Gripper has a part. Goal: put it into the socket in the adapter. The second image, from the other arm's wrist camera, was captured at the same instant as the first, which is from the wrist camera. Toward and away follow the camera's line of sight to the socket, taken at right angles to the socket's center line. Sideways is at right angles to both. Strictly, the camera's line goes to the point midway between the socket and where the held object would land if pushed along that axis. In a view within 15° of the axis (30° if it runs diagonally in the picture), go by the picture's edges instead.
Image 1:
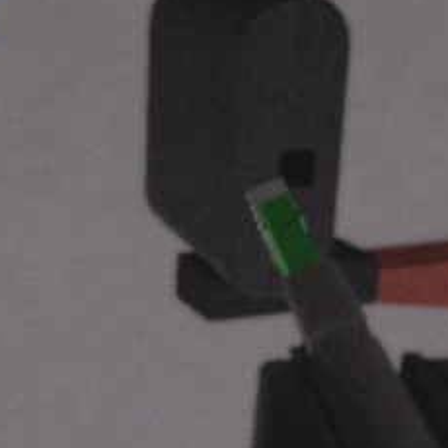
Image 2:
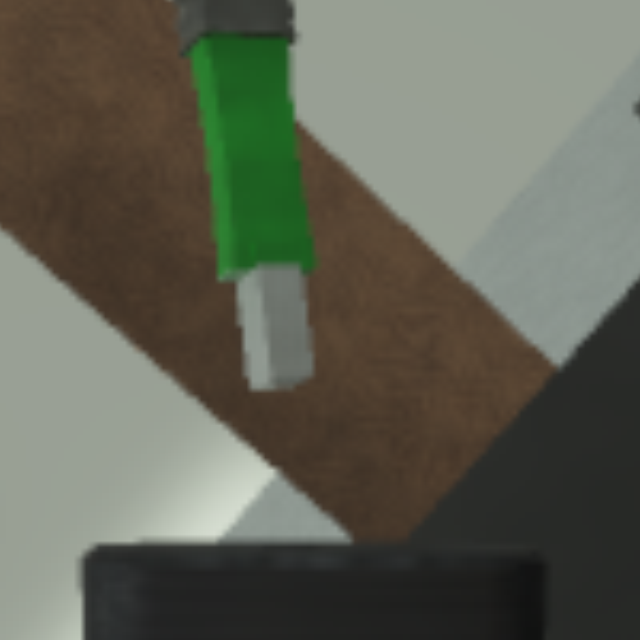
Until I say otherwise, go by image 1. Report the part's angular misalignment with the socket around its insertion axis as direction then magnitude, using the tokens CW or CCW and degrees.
CCW 23
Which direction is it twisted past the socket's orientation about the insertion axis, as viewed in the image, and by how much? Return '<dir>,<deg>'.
counterclockwise,23
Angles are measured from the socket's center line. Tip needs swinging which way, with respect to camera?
Toward the camera.
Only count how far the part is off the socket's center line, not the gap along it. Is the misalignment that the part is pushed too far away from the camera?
No
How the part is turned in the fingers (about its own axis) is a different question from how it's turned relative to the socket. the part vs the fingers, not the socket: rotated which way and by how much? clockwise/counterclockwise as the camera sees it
counterclockwise, 23°
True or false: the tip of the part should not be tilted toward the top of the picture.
True
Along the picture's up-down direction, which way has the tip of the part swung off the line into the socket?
Upward
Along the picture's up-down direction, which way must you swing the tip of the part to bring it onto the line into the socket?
Downward
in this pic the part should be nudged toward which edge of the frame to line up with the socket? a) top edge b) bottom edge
a
